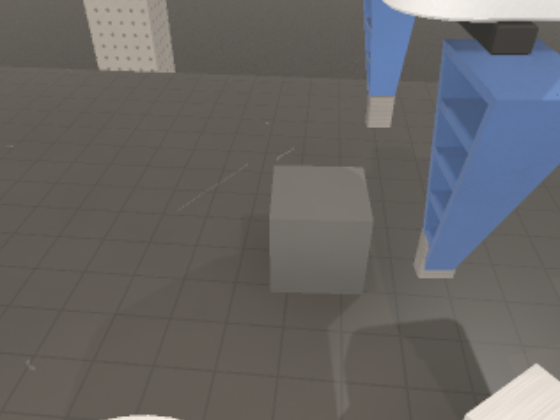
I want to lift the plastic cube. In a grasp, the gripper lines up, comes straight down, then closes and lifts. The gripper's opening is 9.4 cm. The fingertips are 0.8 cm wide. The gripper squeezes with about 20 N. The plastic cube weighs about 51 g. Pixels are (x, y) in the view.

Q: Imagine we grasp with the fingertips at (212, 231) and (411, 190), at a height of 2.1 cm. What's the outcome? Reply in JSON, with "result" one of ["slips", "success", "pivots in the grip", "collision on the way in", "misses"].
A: {"result": "success"}
